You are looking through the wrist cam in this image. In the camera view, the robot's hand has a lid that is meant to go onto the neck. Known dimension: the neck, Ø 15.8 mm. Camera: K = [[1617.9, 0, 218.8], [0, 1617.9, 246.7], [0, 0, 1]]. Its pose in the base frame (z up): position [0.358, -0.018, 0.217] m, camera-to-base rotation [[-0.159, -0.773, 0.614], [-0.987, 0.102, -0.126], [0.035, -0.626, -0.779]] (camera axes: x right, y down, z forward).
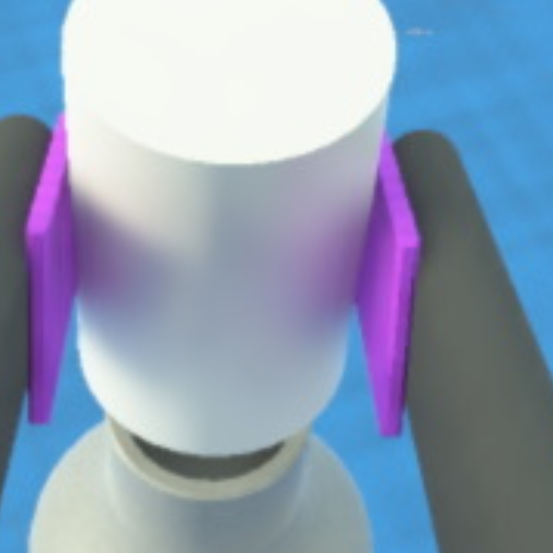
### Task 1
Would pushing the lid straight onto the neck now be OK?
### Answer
Yes. It's lined up and straight, so slide it straight on.
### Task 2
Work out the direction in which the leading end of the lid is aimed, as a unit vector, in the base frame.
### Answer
[0.00, 0.00, -1.00]
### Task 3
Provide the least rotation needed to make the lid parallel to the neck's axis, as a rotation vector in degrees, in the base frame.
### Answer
[0, 0, 0]
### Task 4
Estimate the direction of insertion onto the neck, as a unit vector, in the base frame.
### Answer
[0.00, 0.00, -1.00]
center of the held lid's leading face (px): (212, 343)
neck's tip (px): (209, 407)
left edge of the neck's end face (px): (105, 401)
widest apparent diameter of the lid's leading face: 265 px
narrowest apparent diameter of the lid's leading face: 216 px
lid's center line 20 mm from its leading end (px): (223, 156)
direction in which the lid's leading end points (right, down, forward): [-0.03, 0.63, 0.78]
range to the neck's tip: 12.3 cm
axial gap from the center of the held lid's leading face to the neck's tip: 8.2 mm
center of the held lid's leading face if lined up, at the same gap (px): (212, 343)
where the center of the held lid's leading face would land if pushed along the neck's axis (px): (209, 406)
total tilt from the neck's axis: 0 deg
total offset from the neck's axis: 0.0 mm
